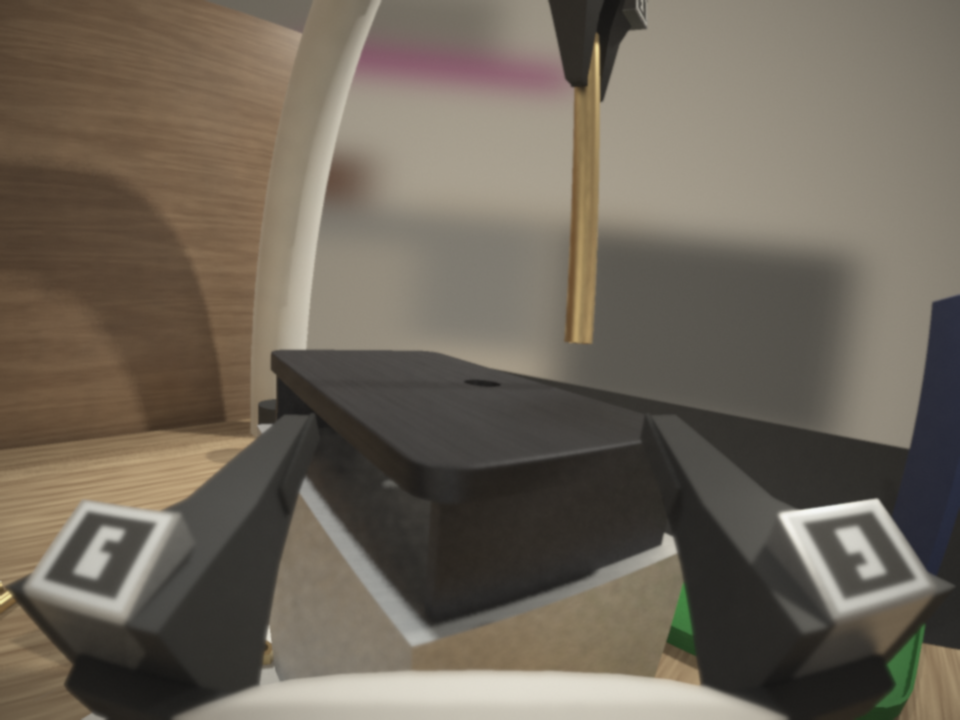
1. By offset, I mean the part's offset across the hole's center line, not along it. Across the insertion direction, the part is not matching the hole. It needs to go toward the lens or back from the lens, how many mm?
Toward the lens, 12.5 mm.
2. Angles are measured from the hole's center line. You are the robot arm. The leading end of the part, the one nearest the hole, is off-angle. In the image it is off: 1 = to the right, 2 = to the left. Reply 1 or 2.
1
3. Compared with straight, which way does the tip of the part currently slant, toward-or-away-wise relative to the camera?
Toward the camera
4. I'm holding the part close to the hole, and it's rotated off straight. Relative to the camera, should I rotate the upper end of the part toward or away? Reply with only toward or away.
toward
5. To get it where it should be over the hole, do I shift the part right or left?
left
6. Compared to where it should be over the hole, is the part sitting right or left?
right
